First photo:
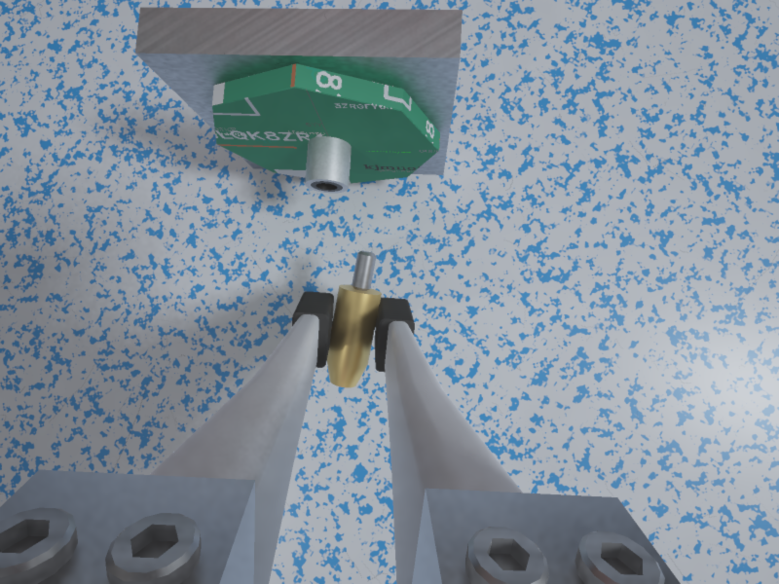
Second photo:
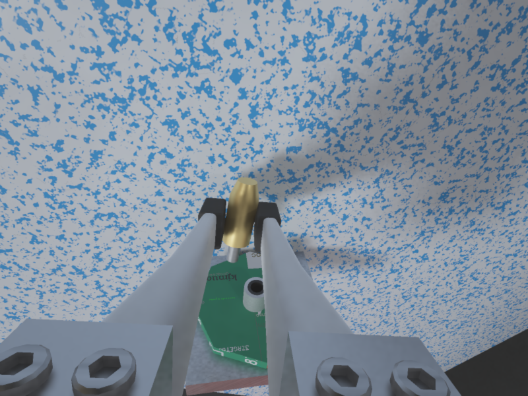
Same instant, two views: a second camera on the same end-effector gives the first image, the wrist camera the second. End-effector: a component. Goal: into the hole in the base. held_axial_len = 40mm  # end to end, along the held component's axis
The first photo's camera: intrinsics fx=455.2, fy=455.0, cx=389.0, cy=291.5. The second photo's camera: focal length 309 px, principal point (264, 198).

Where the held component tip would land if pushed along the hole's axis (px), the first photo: (371, 191)
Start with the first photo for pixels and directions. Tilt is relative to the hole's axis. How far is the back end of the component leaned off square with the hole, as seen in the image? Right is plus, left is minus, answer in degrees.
-6°
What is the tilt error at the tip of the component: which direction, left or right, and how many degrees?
Right, 6°
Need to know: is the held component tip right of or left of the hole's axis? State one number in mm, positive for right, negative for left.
12.8
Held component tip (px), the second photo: (232, 260)
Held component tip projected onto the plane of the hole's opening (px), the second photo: (230, 284)
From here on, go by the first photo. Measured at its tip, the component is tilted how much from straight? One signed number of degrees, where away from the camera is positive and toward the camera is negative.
-14°
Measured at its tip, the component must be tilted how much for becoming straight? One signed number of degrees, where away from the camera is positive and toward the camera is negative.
+14°
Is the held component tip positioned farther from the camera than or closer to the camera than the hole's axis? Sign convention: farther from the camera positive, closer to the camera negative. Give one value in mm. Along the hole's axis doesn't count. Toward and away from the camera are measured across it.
0.7
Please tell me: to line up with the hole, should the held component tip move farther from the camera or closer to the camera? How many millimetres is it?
0.7 mm closer
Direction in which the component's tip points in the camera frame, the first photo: [0.19, -0.97, -0.15]
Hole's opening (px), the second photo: (256, 287)
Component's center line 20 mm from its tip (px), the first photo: (354, 319)
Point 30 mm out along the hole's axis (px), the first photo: (319, 291)
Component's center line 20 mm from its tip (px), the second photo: (239, 222)
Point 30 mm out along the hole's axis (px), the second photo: (262, 245)
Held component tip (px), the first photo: (367, 252)
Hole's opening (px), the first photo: (326, 186)
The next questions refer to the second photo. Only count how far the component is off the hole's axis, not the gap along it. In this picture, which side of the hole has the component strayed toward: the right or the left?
It has strayed toward the left.
